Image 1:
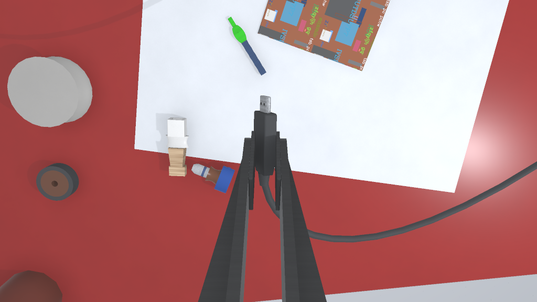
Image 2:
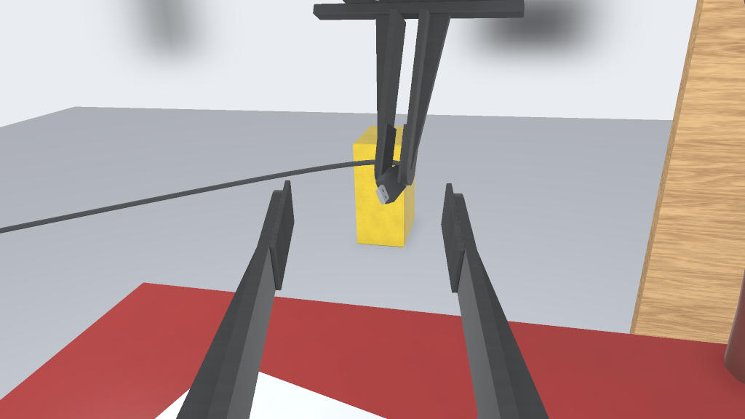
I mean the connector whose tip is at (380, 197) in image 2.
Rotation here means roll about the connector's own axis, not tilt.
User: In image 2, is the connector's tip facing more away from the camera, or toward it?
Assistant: Toward

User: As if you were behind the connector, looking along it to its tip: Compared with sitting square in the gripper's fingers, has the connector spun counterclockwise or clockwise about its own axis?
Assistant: Clockwise
